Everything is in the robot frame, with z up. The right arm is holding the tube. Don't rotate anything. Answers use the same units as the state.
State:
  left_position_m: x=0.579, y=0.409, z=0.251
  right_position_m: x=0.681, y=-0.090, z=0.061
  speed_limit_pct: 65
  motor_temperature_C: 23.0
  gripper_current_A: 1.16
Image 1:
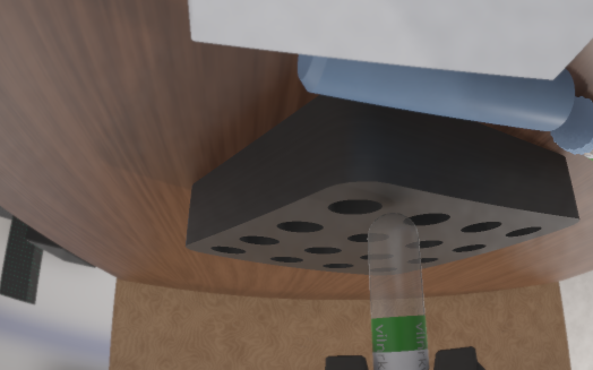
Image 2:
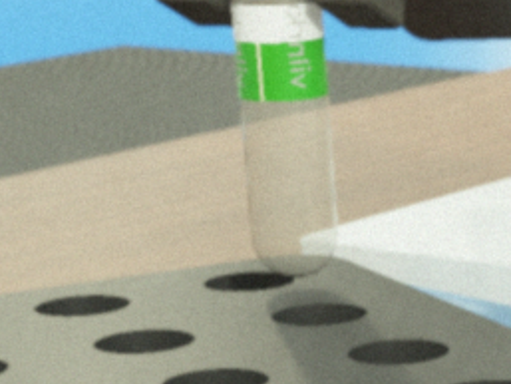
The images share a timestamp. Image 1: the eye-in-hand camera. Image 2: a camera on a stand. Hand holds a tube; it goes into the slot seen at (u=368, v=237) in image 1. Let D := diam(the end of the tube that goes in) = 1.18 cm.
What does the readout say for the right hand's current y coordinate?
-0.090
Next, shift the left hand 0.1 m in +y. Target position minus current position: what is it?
x=0.000, y=0.100, z=0.000
